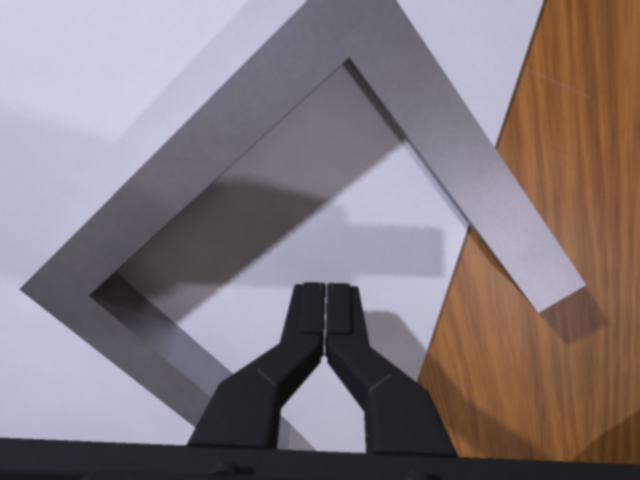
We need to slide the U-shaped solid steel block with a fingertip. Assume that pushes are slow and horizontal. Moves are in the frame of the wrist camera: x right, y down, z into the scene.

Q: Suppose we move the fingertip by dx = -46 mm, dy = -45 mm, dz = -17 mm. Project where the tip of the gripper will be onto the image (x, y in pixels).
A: (143, 127)

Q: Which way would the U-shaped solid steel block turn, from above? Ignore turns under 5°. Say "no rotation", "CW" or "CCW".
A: no rotation

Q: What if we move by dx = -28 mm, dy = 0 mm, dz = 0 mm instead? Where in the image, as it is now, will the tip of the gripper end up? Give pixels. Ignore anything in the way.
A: (232, 296)
